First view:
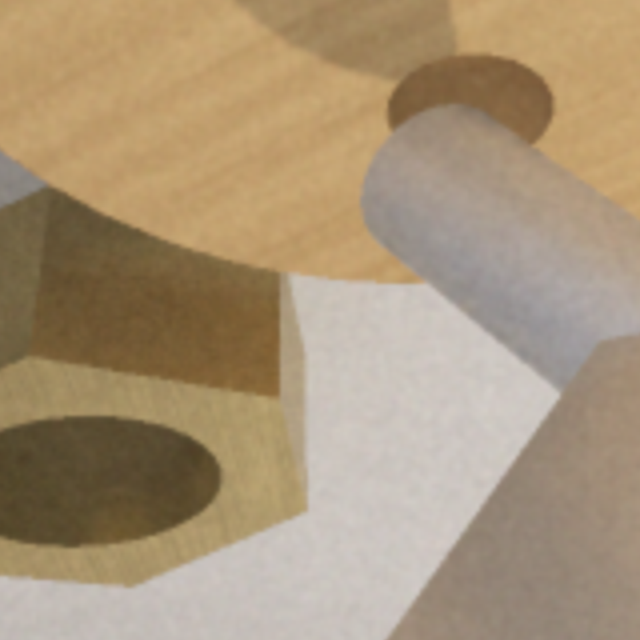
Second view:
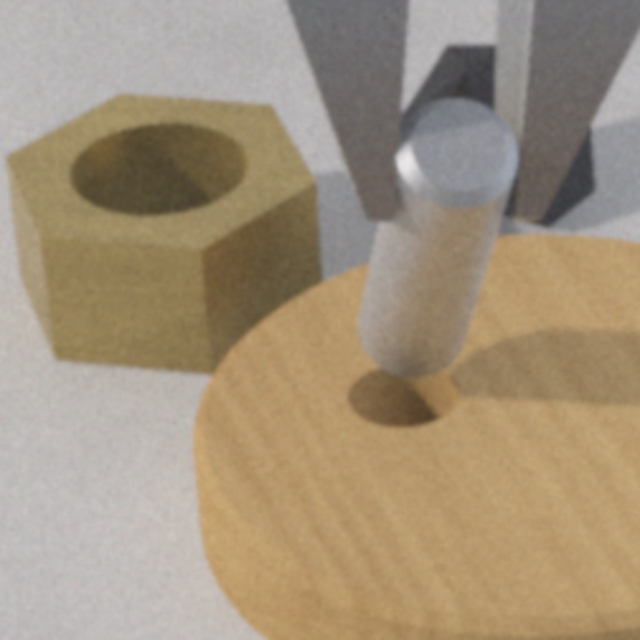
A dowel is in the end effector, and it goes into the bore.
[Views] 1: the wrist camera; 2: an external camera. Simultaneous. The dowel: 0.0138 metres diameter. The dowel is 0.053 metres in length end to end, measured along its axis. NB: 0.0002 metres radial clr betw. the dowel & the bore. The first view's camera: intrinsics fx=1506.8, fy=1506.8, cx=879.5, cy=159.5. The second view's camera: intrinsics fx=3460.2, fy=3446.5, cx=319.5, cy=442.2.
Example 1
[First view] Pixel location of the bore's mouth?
(471, 112)
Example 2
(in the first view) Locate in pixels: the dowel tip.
(426, 172)
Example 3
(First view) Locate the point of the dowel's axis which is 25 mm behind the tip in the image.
(612, 313)
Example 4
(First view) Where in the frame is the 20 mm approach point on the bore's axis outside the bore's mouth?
(490, 295)
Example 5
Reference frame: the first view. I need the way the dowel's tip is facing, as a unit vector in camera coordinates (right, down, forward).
[-0.72, -0.41, 0.55]
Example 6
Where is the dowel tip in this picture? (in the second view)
(410, 332)
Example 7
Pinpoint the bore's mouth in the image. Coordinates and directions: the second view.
(404, 395)
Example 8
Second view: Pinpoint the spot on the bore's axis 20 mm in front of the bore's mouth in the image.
(397, 262)
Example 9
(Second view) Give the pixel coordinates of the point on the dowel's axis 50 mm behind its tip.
(455, 160)
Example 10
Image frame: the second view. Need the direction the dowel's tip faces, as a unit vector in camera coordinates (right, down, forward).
[-0.08, 0.36, 0.93]
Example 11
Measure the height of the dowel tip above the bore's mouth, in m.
0.0068 m
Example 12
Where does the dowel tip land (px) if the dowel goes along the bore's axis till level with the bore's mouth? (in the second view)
(413, 376)
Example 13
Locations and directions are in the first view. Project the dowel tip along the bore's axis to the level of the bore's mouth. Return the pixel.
(421, 113)
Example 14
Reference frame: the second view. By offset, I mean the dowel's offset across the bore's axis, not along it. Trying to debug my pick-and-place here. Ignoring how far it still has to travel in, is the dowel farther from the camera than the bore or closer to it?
Farther
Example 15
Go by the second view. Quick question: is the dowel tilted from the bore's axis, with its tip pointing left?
Yes
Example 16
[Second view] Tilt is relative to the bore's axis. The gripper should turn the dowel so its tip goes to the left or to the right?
So the tip goes to the right.
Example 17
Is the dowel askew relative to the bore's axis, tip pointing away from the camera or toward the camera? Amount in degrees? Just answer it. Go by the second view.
Away, 33 deg
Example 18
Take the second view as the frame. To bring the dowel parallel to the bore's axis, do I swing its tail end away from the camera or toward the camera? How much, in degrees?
Away, 33 deg
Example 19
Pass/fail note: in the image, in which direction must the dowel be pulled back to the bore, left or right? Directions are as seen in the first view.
Right
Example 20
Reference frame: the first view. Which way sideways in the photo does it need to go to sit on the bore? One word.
right
